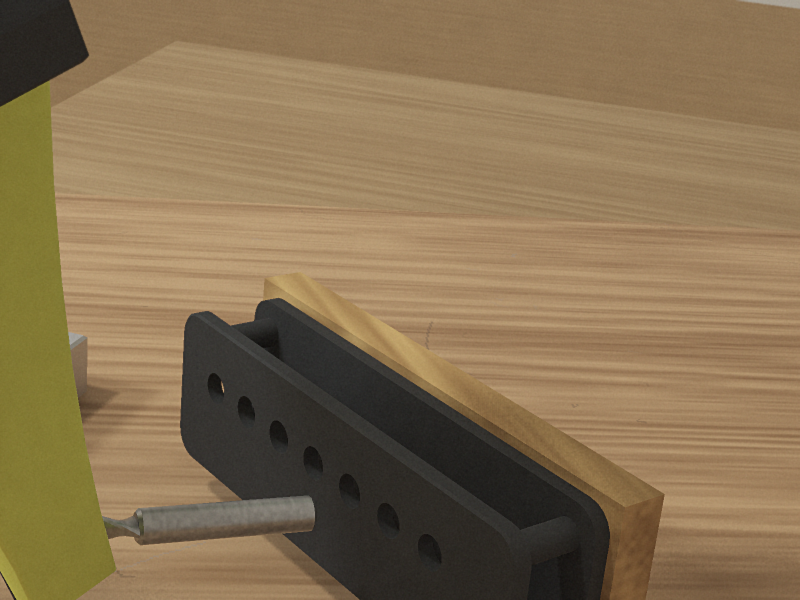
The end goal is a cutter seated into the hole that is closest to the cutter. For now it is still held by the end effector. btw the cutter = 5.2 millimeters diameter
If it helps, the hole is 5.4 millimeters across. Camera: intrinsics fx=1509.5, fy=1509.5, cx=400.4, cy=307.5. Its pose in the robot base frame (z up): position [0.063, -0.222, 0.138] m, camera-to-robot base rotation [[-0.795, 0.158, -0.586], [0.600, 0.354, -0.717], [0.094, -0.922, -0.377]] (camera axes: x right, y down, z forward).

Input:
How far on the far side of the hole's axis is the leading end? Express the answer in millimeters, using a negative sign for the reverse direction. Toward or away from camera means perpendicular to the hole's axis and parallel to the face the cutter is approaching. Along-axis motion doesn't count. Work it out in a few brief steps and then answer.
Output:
Leading end at x=312, y=513, hole at x=349, y=491
Gap along the axis ≈ 8.1 mm
Pushed straight in, it lands at x=357, y=500
Its miss has a component of 5.2 px nearer to the camera
Scale that way ≈ 3.61 px/mm
Offset = 5.2 / 3.61 = 1.4 mm
Answer: -1.4

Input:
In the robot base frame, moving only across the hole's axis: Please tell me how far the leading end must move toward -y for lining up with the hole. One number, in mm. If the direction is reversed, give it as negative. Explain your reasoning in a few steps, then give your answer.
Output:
Move toward the bottom of the picture ≈ -1.6 mm, along [0.00, 0.58, -0.81]
Move further from the camera ≈ 1.4 mm, along [0.00, -0.81, -0.58]
y: -1.6 × 0.58 + 1.4 × -0.81 = -2.1 mm
Answer: 2.1

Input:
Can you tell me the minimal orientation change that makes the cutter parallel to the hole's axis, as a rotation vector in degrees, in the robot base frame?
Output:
[0, 2, 15]

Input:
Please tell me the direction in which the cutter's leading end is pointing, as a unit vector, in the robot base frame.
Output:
[-0.96, 0.26, -0.04]

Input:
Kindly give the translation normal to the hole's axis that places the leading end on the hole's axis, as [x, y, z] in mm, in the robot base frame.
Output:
[0.0, -2.1, 0.4]

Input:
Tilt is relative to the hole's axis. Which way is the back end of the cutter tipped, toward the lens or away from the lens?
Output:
Away from the lens

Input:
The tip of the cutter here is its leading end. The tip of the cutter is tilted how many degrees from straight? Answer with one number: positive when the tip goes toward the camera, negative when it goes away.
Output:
+11°

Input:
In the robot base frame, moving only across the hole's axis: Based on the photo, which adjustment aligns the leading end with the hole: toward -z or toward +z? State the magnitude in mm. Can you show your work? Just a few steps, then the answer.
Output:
Move toward the bottom of the picture ≈ -1.6 mm, along [0.00, 0.58, -0.81]
Move further from the camera ≈ 1.4 mm, along [0.00, -0.81, -0.58]
z: -1.6 × -0.81 + 1.4 × -0.58 = 0.5 mm
Answer: +z, 0.5 mm

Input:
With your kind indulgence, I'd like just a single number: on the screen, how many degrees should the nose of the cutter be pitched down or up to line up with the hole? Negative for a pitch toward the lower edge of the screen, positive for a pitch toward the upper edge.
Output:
+11°

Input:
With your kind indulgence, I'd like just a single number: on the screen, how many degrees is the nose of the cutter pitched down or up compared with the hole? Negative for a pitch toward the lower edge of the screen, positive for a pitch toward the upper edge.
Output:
-11°

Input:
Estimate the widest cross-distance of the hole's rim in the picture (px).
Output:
36 px

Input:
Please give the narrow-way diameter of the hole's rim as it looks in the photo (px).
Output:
19 px

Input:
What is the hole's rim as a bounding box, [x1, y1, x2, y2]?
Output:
[339, 473, 360, 508]

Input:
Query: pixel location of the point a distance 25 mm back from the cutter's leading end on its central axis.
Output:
x=142, y=526

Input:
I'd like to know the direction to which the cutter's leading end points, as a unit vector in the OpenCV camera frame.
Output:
[0.92, -0.02, 0.39]

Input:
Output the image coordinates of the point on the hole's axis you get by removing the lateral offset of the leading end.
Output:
x=304, y=503

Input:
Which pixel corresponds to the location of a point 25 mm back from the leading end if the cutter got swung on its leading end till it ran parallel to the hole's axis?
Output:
x=159, y=556
